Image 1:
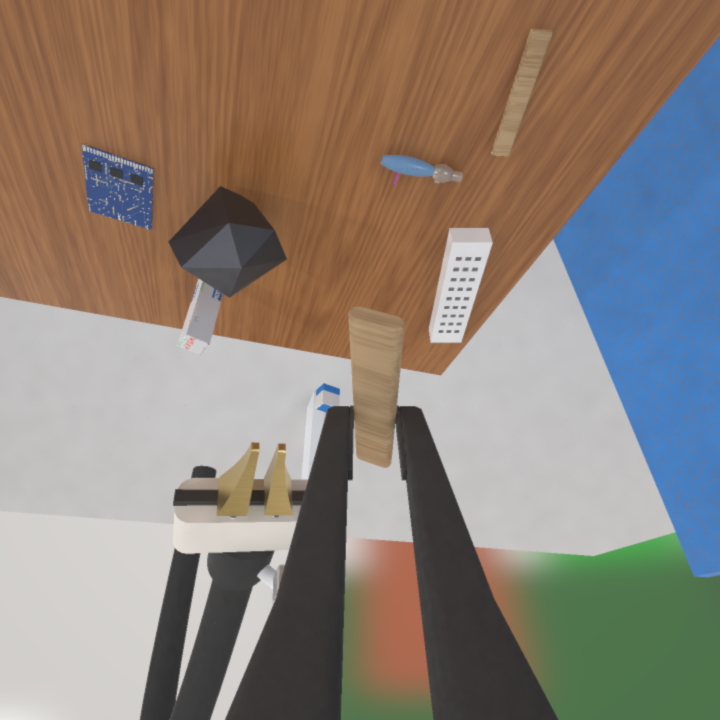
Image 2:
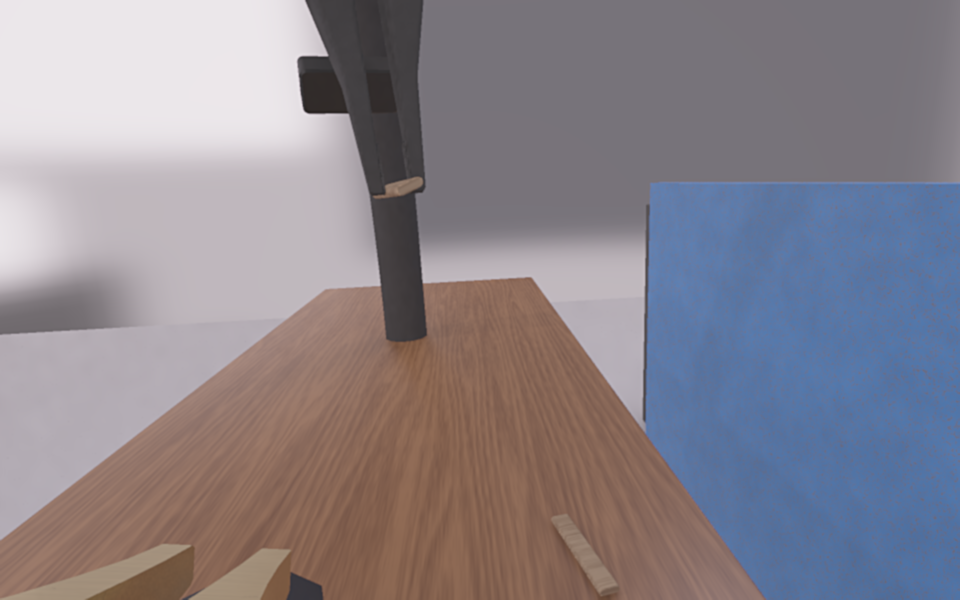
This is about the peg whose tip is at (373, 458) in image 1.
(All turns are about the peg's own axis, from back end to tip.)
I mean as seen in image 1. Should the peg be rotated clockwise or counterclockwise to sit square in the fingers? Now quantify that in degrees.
counterclockwise, 21 deg
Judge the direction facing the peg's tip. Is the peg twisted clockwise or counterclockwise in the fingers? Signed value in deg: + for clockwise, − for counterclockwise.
-21
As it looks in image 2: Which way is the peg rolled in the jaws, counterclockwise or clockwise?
counterclockwise
